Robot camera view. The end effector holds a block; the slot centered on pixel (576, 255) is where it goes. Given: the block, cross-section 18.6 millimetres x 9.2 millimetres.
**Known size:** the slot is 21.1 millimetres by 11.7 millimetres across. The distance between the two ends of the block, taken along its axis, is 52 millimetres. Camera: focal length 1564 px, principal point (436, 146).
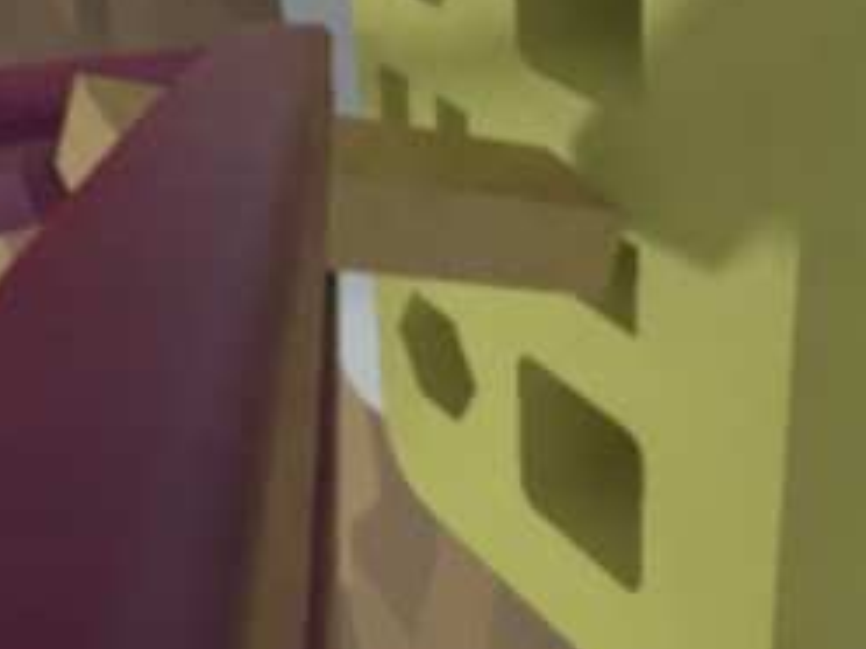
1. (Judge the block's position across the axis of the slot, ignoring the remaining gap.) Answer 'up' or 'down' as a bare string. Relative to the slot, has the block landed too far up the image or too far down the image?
up
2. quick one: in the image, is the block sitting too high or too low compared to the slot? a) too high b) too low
a
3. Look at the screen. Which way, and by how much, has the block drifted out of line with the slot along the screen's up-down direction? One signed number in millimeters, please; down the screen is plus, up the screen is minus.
-3.7 mm
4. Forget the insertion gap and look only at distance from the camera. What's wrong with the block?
Too close to the camera.
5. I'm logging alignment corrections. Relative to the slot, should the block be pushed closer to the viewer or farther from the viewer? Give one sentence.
It should be pushed farther from the viewer.
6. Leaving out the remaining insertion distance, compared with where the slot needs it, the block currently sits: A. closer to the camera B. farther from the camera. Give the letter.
A
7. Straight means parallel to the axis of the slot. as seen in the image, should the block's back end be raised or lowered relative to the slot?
it should be lowered.
